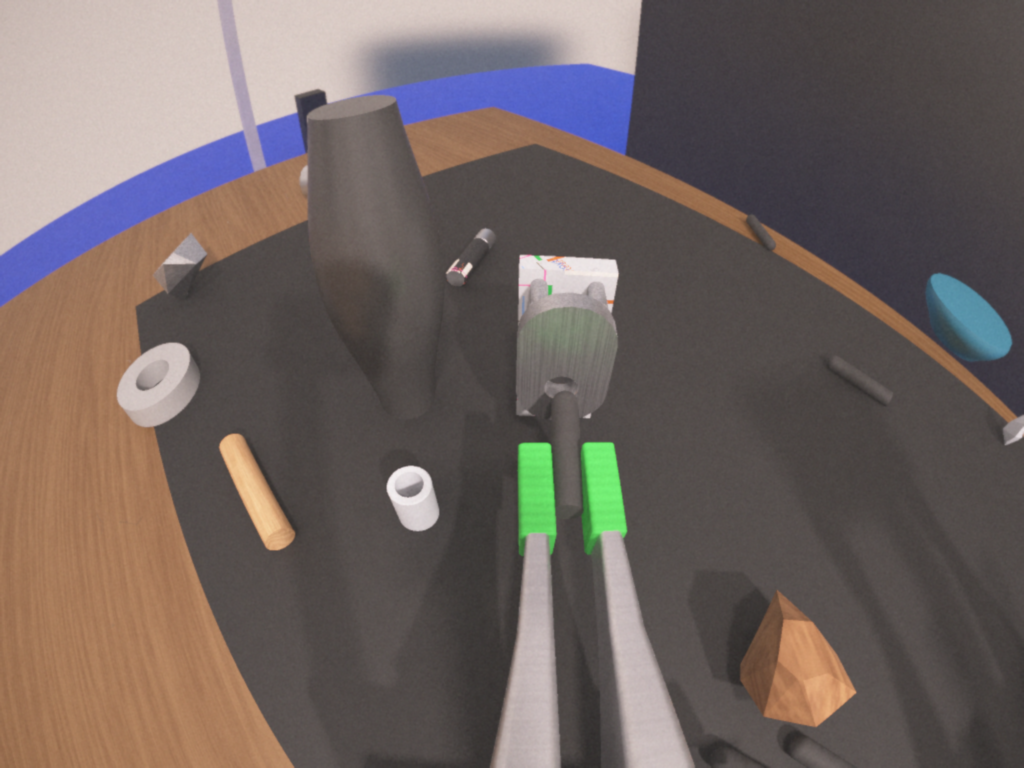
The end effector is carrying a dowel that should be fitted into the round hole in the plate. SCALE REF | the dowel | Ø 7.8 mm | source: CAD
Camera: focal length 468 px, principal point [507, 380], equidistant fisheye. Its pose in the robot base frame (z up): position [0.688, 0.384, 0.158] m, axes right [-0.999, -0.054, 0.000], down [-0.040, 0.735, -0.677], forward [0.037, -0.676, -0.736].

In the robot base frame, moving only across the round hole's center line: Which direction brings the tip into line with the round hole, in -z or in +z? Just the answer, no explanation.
-z
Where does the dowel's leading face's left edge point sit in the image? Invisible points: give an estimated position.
[558, 394]
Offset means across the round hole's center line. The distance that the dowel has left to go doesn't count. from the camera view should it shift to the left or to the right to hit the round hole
to the left
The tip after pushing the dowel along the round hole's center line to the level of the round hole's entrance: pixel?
[564, 386]
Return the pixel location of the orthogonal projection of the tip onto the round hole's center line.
[561, 395]
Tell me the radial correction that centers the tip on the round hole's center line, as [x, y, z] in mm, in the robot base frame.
[0.8, 0.0, -0.7]
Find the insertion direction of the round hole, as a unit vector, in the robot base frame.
[0.00, -1.00, 0.00]
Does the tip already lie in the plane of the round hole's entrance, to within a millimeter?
no
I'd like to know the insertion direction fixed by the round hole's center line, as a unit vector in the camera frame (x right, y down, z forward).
[0.05, -0.73, 0.68]
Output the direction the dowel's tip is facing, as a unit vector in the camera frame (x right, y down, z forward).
[0.05, -0.73, 0.68]
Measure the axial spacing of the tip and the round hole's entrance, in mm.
2.8 mm
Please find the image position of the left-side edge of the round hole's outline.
[545, 389]
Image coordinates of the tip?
[564, 394]
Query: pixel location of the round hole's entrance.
[561, 388]
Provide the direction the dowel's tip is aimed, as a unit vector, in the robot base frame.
[0.00, -1.00, 0.00]
